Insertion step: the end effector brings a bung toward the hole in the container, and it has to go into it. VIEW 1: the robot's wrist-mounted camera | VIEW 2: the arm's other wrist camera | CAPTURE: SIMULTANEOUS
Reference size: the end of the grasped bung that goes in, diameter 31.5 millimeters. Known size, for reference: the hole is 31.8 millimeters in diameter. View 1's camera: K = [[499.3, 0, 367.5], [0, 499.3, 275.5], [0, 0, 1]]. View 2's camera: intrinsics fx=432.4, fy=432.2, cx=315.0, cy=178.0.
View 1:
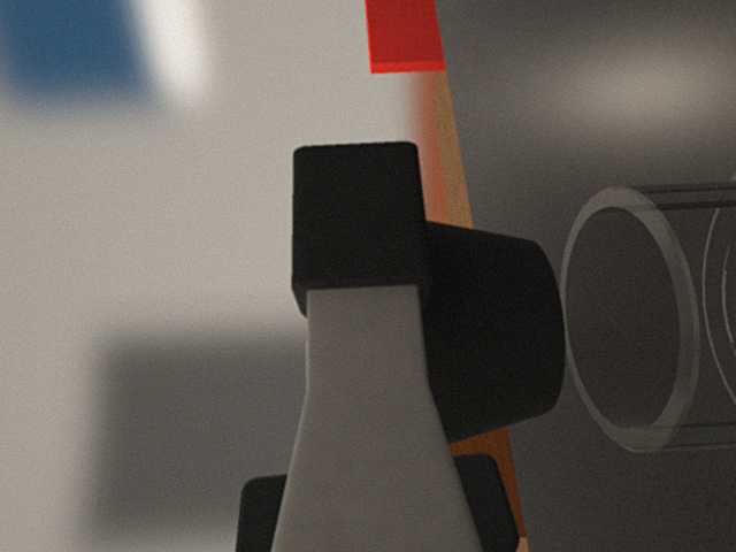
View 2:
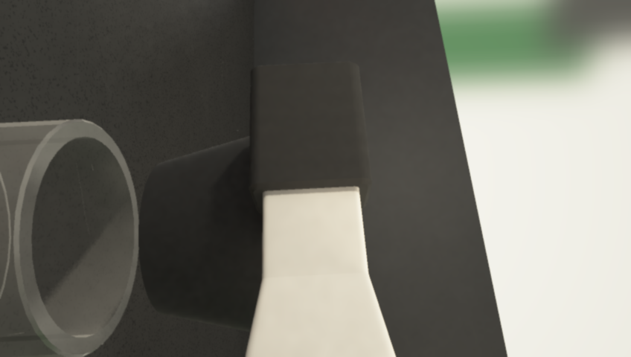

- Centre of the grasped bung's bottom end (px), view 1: x=530, y=325
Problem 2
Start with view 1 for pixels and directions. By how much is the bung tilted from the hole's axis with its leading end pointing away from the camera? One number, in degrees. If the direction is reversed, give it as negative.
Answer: 0
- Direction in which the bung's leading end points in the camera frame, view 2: [-1.00, 0.05, -0.01]
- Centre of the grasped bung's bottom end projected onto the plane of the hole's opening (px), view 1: x=613, y=321
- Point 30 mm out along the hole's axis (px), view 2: x=278, y=224
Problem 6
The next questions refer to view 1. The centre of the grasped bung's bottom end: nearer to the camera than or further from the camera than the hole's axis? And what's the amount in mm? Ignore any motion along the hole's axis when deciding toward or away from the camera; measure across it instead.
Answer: 1 mm nearer
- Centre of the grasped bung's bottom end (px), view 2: x=168, y=236
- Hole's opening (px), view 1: x=610, y=316
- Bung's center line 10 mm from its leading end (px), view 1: x=460, y=329
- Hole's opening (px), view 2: x=94, y=234
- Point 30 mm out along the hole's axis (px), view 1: x=403, y=327
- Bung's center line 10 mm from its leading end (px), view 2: x=229, y=233
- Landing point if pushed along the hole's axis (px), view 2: x=95, y=240
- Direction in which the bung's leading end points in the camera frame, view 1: [1.00, -0.05, 0.01]
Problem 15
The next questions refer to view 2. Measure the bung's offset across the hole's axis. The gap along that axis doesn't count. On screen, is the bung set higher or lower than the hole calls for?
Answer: lower
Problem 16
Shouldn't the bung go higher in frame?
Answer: Yes
